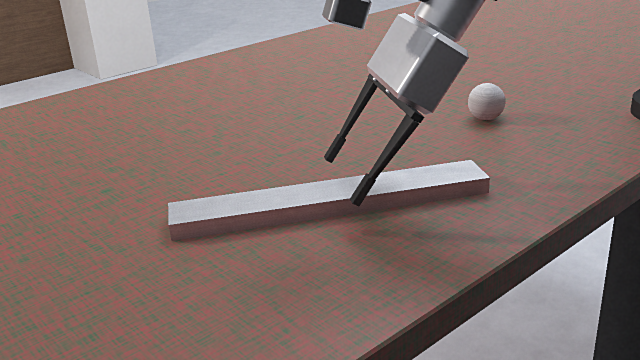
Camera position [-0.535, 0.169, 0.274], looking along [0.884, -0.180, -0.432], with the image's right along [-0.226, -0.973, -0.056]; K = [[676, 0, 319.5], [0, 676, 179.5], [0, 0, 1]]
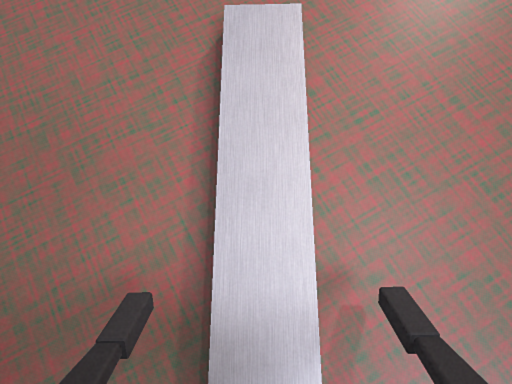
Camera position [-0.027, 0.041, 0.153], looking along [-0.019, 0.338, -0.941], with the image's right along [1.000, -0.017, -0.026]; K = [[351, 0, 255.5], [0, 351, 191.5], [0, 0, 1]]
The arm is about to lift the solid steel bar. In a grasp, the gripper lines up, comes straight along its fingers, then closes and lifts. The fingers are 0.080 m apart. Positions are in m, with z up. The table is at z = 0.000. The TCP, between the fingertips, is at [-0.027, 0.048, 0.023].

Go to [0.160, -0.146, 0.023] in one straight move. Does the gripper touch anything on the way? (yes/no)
yes
